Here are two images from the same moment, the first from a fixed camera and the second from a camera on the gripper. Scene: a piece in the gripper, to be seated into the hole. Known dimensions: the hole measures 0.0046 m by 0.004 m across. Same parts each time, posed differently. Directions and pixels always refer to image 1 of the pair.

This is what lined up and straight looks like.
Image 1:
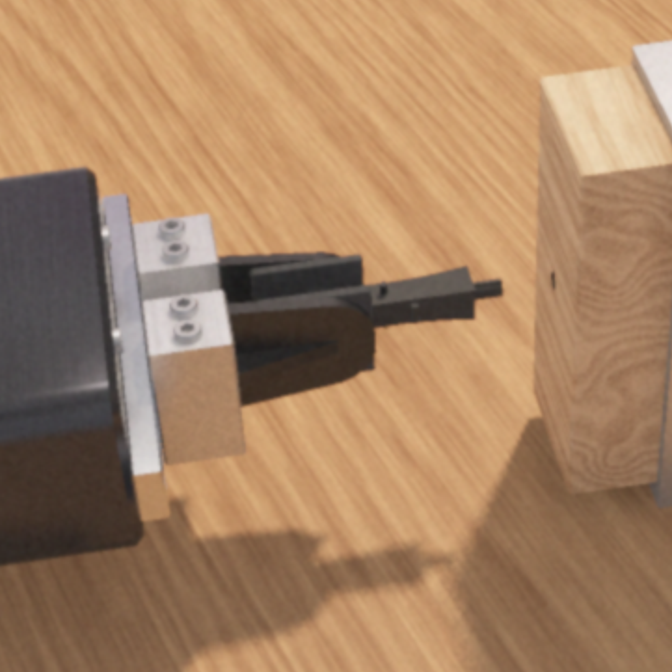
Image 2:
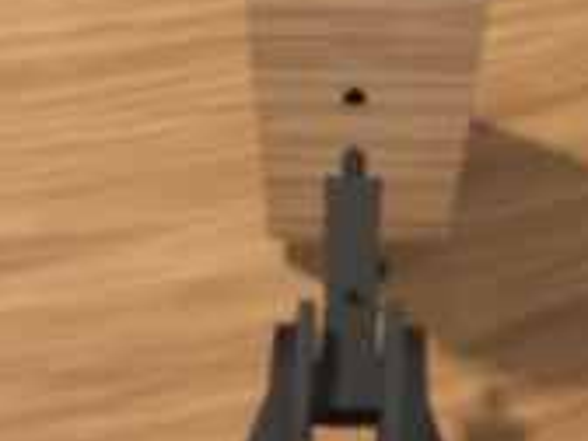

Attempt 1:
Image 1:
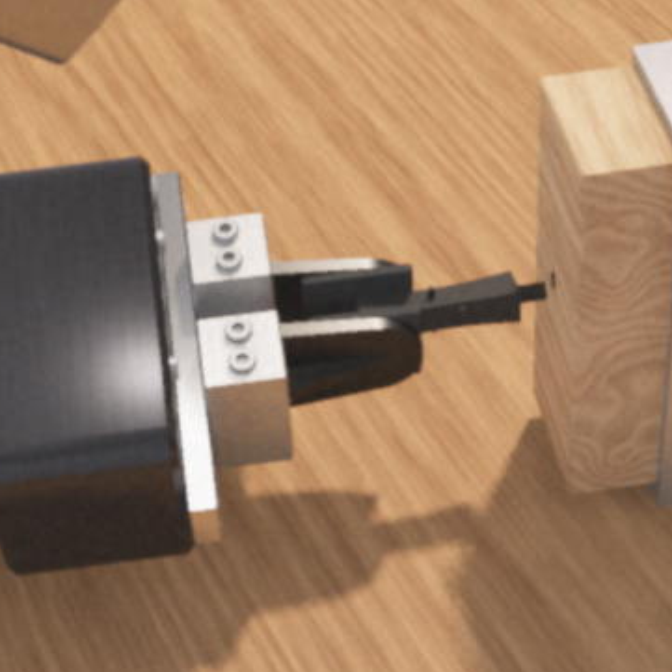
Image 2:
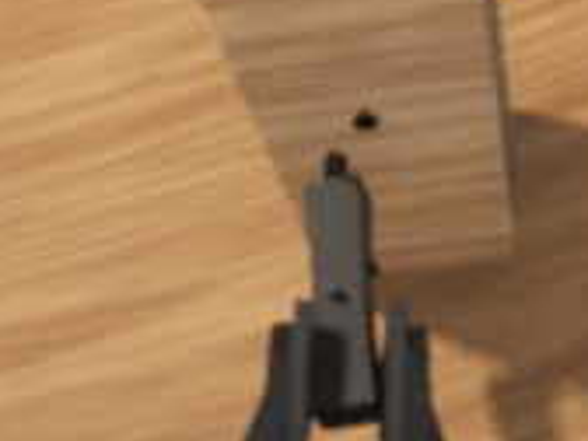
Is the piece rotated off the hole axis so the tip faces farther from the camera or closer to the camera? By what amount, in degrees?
Farther, 2 deg
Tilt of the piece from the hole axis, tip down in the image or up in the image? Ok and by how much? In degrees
Up, 1 deg
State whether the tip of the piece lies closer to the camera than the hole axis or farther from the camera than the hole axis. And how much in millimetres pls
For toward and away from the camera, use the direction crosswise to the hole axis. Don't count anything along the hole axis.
Farther, 9.4 mm
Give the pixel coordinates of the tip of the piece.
(545, 291)
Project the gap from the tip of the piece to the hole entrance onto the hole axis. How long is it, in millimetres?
0.2 mm

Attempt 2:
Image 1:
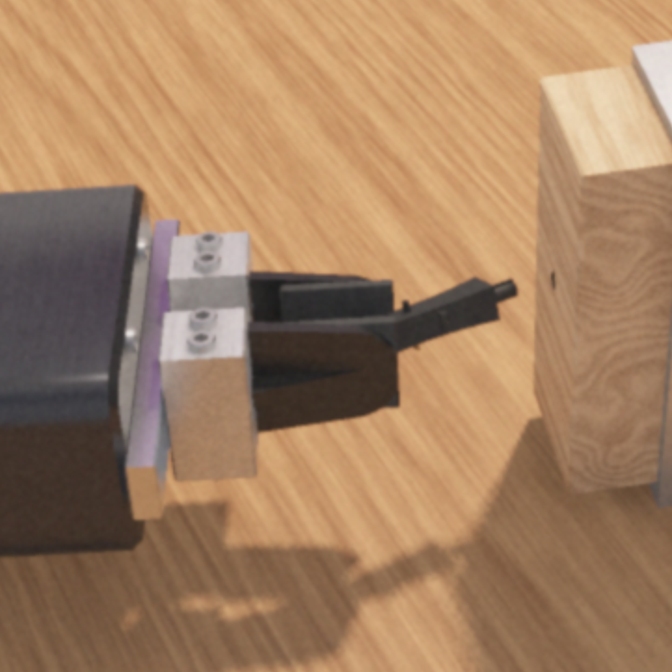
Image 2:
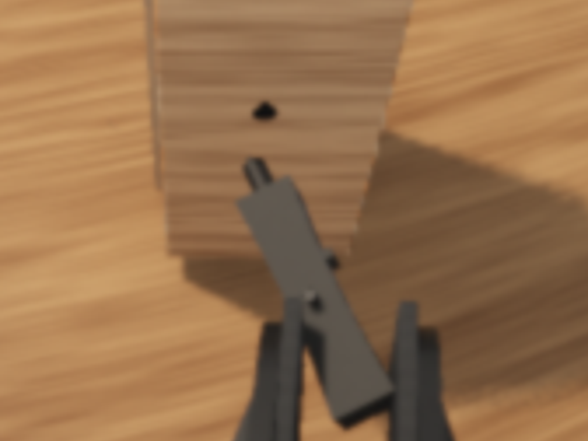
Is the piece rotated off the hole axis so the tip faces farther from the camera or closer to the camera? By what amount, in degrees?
Farther, 14 deg
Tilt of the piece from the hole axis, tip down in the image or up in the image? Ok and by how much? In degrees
Up, 11 deg
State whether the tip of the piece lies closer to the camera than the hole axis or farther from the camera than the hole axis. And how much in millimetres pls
Farther, 3.0 mm
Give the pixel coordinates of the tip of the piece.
(514, 288)
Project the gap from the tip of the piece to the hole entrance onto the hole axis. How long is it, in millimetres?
7.9 mm

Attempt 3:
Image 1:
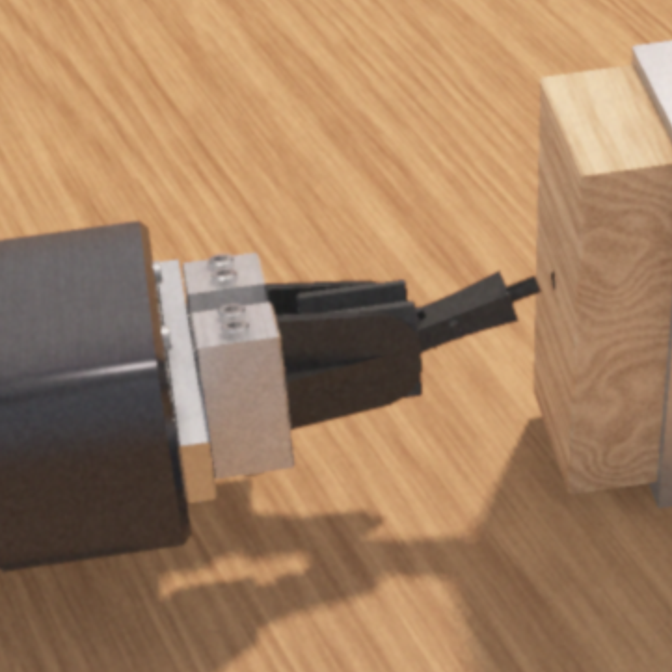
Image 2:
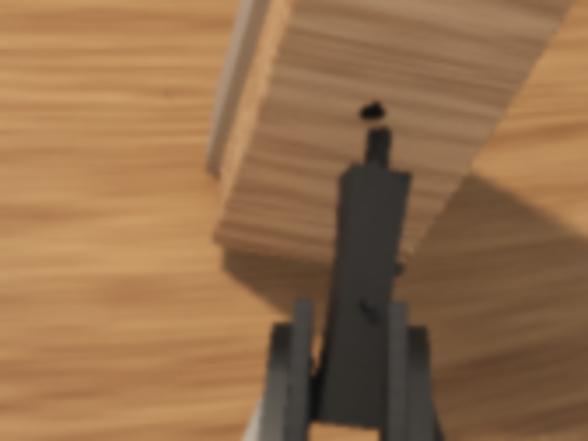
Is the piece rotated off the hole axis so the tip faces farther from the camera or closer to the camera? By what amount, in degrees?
Closer, 13 deg
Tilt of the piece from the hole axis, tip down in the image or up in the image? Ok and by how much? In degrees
Up, 13 deg
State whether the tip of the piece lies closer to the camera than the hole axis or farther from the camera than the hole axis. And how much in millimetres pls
Closer, 1.1 mm
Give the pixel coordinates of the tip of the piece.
(538, 284)
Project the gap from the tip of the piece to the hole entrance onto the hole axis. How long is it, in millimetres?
3.5 mm

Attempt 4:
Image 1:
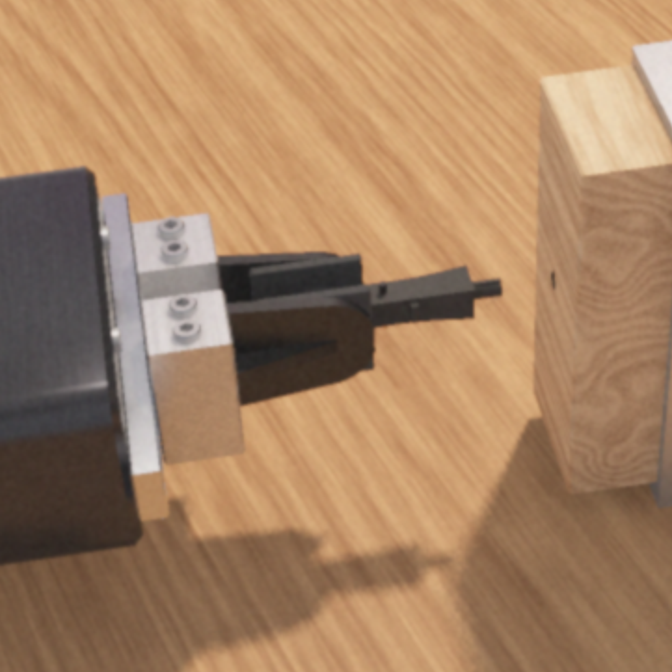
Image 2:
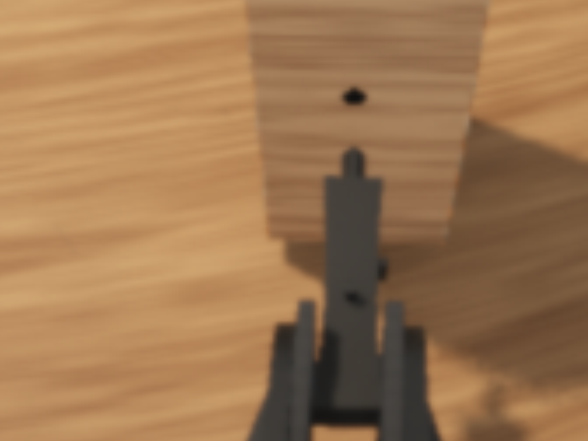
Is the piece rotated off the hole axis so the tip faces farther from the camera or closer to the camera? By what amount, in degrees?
0 deg
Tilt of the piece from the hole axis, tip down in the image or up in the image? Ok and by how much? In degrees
0 deg
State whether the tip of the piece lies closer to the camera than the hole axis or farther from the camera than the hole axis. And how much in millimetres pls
Closer, 0.1 mm
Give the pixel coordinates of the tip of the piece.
(501, 287)
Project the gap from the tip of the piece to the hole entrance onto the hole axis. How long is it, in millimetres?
11.3 mm
